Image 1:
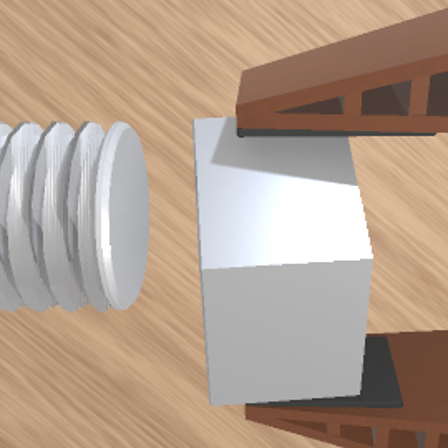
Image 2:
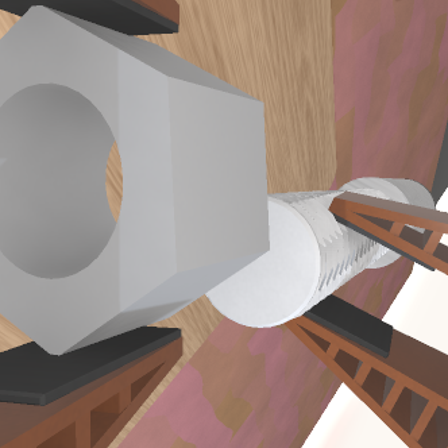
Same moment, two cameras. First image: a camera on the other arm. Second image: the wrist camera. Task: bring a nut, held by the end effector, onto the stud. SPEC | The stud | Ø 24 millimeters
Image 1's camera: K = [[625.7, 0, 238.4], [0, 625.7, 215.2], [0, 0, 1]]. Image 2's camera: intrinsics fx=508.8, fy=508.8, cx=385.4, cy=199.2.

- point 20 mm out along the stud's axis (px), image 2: (188, 285)
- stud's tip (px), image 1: (132, 216)
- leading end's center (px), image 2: (163, 181)
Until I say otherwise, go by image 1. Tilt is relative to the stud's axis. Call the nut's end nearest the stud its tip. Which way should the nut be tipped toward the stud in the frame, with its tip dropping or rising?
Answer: rising
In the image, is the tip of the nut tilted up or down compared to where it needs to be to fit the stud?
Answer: down
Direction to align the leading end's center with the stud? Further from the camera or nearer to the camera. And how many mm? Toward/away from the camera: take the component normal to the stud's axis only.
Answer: nearer, 18 mm
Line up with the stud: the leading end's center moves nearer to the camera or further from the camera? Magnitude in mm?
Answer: nearer, 18 mm
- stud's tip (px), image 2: (255, 262)
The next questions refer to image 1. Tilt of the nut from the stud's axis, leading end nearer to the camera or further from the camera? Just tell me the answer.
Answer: nearer
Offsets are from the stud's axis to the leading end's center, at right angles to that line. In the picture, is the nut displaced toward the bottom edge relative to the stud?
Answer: Yes
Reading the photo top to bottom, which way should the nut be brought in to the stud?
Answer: Toward the top
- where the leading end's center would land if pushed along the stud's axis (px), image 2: (186, 181)
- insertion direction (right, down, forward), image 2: [0.19, -0.03, 0.98]
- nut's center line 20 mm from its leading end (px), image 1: (332, 249)
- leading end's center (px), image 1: (201, 257)
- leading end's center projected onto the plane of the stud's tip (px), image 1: (158, 257)
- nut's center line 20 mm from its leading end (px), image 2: (48, 181)
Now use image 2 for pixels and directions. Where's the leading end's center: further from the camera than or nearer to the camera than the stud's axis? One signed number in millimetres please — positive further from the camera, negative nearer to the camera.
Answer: 11
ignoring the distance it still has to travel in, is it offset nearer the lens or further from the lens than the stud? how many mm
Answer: further from the lens, 11 mm
